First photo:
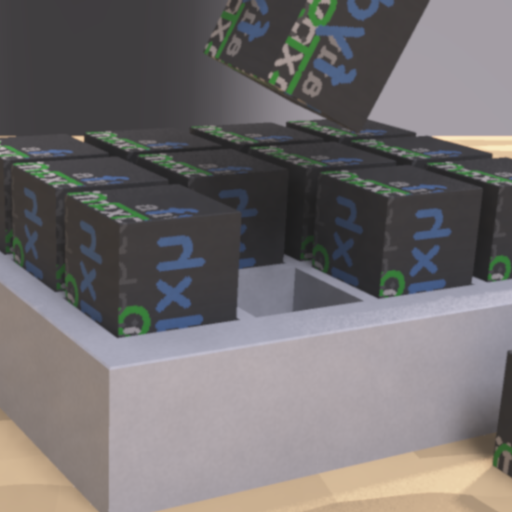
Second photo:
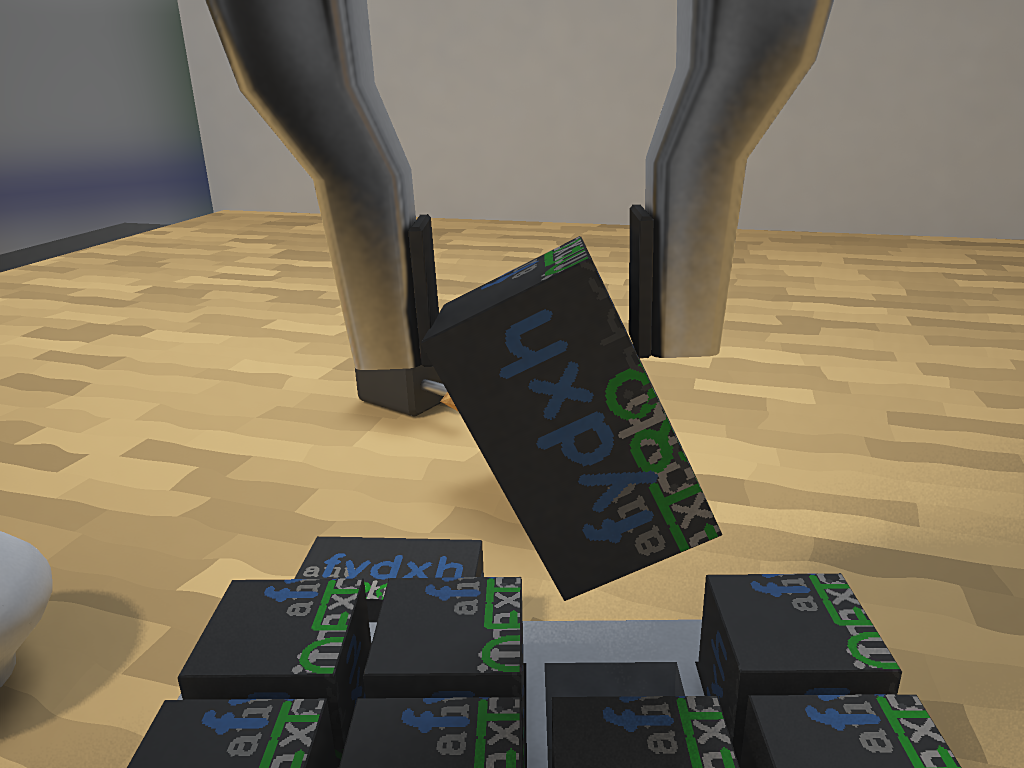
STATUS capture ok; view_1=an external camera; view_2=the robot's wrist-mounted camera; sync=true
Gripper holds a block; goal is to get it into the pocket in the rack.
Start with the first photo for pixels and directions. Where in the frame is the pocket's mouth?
[277, 290]

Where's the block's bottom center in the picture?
[280, 93]

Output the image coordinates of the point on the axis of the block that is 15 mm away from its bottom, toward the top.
[320, 14]

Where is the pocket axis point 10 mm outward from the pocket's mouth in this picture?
[280, 238]

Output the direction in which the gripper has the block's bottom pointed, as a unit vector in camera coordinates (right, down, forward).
[-0.46, 0.87, 0.18]

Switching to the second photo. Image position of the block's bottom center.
[632, 528]

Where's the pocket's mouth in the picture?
[617, 713]

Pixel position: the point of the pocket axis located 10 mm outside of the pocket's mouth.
[619, 665]

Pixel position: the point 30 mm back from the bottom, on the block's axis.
[539, 346]

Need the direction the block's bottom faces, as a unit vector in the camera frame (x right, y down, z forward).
[0.45, 0.86, 0.25]

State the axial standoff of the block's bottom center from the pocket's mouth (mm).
36.0 mm

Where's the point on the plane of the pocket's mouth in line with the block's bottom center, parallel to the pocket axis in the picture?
[624, 719]

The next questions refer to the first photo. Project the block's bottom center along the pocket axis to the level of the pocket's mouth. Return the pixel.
[269, 289]

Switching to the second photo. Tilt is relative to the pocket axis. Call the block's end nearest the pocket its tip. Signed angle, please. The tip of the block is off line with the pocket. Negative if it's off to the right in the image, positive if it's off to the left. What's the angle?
-26.3°

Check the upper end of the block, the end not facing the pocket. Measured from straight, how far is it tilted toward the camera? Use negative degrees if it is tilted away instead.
-1.8°

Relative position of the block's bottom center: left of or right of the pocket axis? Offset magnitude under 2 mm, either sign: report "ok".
ok

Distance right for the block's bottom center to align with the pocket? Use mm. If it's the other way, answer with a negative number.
-1.2

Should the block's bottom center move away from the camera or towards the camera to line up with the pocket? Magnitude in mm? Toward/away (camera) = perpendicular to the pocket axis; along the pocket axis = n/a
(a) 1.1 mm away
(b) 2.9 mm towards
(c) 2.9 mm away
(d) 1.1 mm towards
a

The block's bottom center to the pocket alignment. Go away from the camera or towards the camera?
away

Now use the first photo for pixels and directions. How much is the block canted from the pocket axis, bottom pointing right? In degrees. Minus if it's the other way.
-24.5
